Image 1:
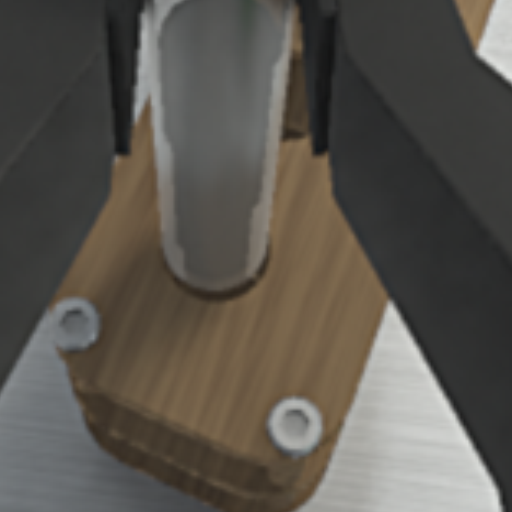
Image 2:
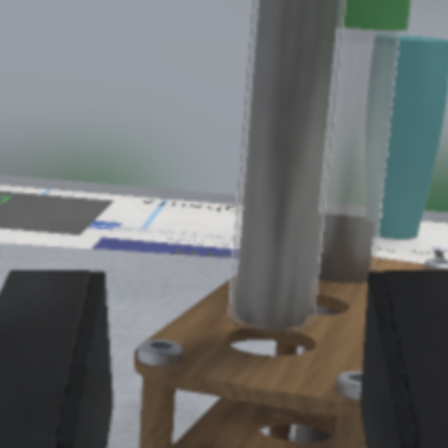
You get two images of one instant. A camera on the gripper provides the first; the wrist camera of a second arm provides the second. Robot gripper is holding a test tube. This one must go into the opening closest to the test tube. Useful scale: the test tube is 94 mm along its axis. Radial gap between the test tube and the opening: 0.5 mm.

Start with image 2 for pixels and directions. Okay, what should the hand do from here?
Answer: It's lined up and straight, so guide it straight in.
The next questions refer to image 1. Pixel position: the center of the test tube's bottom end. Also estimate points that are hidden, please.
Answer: (214, 240)
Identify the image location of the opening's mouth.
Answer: (216, 247)
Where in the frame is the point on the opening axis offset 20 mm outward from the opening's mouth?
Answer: (216, 186)
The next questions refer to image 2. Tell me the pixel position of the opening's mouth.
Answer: (270, 340)
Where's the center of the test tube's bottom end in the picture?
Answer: (270, 323)
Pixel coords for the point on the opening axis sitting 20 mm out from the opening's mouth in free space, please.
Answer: (280, 213)
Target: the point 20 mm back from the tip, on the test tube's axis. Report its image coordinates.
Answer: (281, 195)
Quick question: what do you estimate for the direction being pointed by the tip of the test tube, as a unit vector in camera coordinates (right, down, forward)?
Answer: [-0.08, 0.95, 0.30]
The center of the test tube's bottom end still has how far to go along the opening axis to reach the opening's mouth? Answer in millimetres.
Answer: 3 mm
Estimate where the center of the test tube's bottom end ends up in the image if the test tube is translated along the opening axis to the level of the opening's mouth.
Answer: (269, 341)
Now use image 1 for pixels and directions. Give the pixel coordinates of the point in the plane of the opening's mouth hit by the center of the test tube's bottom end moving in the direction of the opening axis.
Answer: (214, 248)
